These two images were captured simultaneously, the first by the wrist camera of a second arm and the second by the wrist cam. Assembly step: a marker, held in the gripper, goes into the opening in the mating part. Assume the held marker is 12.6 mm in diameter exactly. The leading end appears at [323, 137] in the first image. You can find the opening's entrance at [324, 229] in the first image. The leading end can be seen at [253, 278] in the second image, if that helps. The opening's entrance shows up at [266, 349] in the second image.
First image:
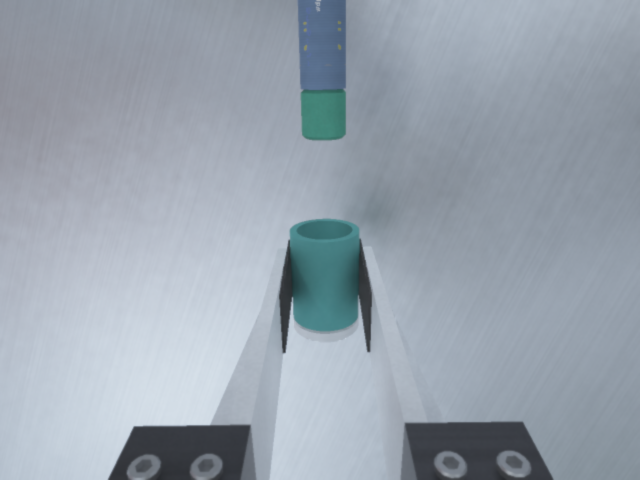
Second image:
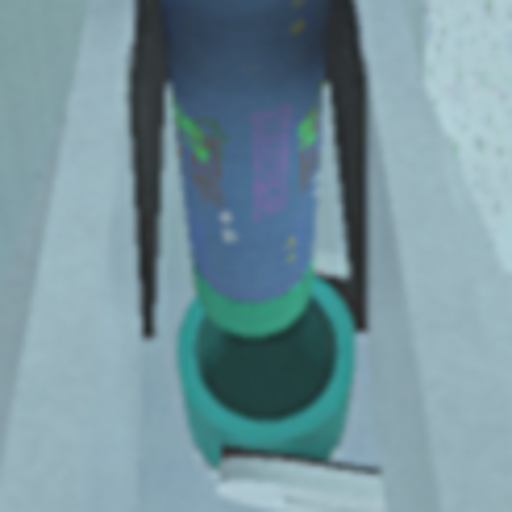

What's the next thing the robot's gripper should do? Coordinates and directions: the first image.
It's lined up and straight, so guide it straight in.
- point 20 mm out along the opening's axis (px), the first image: [323, 164]
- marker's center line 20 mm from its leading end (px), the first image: [322, 62]
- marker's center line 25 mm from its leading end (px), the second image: [250, 202]
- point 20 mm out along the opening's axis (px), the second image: [265, 302]
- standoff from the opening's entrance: 27.4 mm
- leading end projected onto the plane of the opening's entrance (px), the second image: [255, 345]
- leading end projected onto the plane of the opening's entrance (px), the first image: [325, 228]
